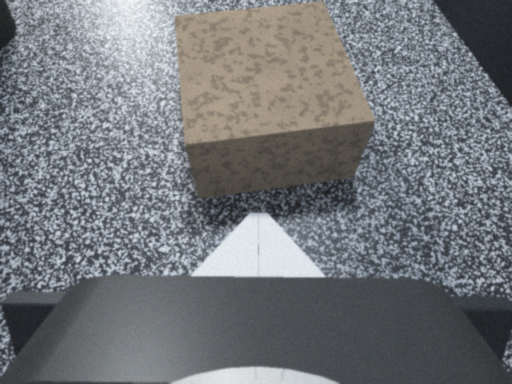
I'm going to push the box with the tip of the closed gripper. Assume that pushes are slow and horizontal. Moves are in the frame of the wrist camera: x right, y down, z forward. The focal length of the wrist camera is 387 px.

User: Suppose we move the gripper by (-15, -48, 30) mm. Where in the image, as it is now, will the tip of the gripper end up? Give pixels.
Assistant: (228, 124)

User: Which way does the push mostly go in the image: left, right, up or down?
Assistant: up

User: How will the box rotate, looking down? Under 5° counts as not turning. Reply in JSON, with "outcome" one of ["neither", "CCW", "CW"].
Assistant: {"outcome": "CW"}
